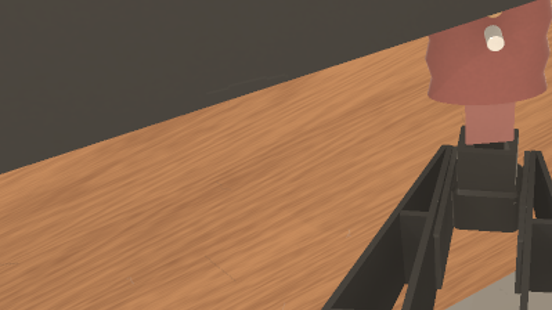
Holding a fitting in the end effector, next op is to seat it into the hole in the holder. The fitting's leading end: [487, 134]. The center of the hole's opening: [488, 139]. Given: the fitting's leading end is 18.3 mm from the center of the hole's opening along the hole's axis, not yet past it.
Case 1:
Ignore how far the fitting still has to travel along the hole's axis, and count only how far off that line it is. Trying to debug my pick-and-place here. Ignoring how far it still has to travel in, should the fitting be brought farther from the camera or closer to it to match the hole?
Farther
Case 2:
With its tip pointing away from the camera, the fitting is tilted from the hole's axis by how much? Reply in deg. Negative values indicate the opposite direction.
0
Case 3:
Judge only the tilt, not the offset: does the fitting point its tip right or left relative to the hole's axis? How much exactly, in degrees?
0°
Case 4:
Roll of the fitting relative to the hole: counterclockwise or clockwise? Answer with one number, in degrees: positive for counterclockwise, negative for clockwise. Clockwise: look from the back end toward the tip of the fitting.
13
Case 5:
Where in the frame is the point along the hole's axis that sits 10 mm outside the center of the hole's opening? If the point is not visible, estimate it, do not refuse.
[488, 106]
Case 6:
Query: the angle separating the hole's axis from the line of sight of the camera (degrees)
50°
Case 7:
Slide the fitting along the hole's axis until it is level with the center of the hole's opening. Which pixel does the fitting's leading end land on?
[487, 200]
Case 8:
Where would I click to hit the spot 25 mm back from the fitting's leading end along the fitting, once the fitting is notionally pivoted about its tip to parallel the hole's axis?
[489, 22]
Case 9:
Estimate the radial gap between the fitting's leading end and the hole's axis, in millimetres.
20 mm
